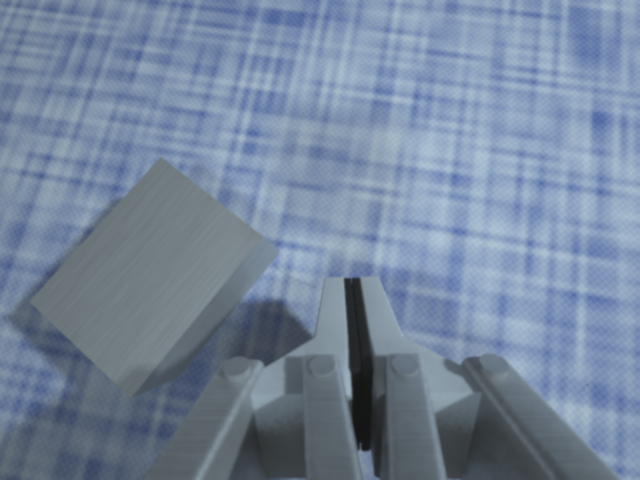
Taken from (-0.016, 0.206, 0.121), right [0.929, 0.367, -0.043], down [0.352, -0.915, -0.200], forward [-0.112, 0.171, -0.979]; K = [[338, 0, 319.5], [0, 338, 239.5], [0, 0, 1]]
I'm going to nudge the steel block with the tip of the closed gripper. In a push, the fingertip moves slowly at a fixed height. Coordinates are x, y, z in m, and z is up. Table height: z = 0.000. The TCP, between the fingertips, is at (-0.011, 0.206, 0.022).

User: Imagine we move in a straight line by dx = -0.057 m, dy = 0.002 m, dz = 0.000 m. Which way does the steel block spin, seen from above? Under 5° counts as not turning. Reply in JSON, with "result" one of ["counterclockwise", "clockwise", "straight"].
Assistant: {"result": "counterclockwise"}

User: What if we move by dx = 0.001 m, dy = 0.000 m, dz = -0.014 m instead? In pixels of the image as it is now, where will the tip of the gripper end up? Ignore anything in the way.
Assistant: (352, 313)
